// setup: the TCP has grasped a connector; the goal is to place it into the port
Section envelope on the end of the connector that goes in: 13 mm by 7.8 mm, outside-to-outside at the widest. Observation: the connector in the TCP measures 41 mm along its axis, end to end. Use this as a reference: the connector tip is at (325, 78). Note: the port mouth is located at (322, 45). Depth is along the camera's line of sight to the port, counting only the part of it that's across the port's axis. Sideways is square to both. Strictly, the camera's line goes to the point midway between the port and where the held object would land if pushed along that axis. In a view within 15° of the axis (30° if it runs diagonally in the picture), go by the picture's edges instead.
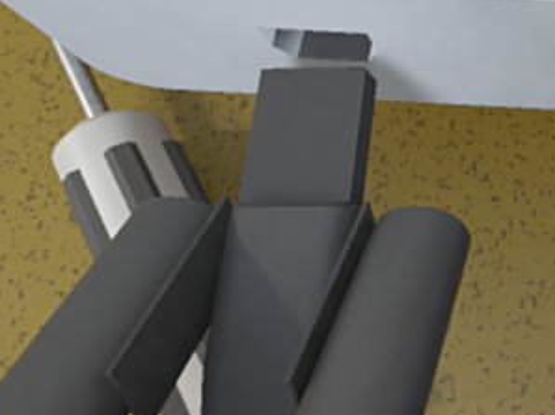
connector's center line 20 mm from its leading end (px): (303, 232)
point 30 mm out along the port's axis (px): (261, 285)
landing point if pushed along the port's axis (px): (330, 58)
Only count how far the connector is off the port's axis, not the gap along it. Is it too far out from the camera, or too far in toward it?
Too far out from the camera, 3.4 mm.
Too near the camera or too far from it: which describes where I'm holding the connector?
Too far from it.
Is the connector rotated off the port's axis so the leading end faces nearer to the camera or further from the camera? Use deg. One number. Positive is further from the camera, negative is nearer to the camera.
-3
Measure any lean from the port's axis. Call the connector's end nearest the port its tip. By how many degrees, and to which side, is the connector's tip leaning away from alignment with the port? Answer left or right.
5 degrees, left
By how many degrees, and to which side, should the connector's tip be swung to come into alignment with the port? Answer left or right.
5 degrees, right
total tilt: 6°
